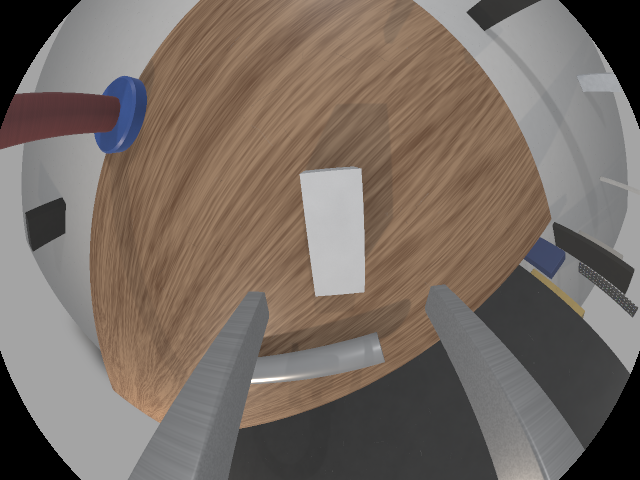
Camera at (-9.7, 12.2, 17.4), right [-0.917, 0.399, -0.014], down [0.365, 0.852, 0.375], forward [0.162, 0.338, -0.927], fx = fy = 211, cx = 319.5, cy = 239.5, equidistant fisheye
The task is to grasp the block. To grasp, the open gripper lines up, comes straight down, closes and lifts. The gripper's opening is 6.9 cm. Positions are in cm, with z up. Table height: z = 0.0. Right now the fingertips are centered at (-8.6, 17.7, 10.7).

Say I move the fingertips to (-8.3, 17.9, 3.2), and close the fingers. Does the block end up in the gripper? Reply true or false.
true
